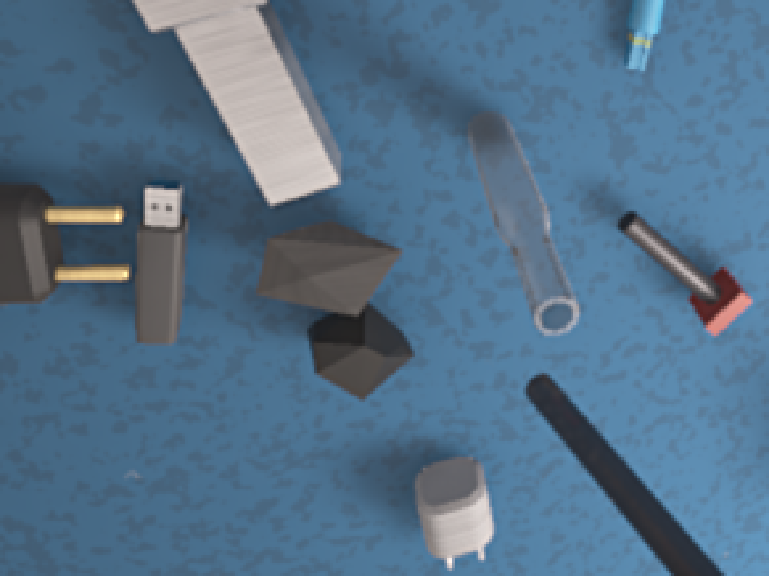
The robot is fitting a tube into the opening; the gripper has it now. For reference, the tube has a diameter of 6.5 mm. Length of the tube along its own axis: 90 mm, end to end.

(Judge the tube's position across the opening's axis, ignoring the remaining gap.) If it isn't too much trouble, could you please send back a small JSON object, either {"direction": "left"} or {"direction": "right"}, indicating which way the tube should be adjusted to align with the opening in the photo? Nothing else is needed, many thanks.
{"direction": "right"}

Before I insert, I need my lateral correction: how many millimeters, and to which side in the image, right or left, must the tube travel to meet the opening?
8.2 mm, right

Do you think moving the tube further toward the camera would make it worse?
No

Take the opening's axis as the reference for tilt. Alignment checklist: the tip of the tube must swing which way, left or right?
right

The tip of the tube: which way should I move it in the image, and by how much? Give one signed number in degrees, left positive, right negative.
-17°

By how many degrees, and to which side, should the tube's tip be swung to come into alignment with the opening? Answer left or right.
17 degrees, right
